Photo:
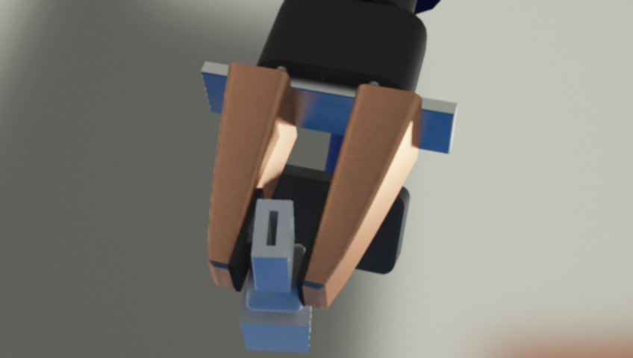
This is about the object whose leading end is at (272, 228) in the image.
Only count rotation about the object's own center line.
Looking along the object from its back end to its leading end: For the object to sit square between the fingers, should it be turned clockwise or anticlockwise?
Anticlockwise
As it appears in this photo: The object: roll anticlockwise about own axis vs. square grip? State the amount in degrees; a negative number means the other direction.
12
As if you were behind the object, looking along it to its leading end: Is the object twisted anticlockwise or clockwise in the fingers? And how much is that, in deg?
12° clockwise
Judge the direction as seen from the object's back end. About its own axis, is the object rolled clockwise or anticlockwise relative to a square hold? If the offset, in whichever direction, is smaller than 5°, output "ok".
Clockwise
